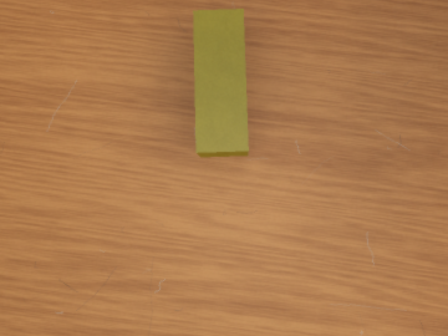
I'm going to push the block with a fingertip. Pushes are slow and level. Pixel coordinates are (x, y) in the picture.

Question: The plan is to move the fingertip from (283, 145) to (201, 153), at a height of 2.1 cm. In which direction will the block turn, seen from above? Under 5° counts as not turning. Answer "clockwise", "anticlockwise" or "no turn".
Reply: clockwise
